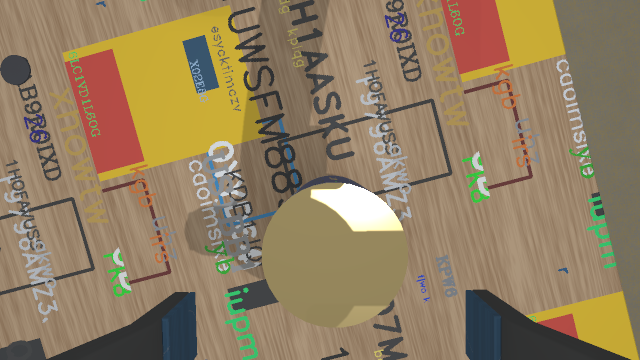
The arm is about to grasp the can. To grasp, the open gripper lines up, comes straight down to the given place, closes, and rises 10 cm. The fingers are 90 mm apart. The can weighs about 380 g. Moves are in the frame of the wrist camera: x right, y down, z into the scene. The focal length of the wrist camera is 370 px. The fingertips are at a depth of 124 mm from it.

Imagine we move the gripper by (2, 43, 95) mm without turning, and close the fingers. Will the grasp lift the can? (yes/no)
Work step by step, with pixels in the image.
Open fingertips: (254, 334) and (405, 333)
Their height above the table: 80 mm
Way in: clear.
Between the pads: nothing. They close 6 mm to the side of it.
Answer: no

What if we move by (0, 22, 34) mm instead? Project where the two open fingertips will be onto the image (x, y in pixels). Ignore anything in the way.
(223, 343) and (433, 342)

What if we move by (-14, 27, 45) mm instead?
(198, 343) and (394, 342)
